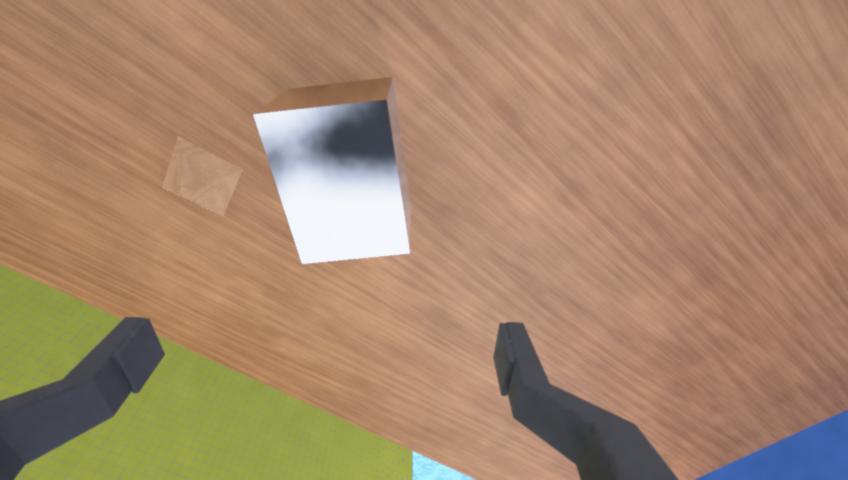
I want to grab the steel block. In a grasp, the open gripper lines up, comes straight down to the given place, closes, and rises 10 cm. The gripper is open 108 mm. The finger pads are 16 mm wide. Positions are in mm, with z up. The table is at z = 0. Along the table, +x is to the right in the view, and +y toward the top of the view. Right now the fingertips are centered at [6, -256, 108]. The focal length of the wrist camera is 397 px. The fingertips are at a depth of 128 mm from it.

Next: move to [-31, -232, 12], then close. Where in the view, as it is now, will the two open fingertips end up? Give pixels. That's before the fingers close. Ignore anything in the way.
[171, 158] and [393, 164]

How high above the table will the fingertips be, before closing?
12 mm

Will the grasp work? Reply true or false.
false
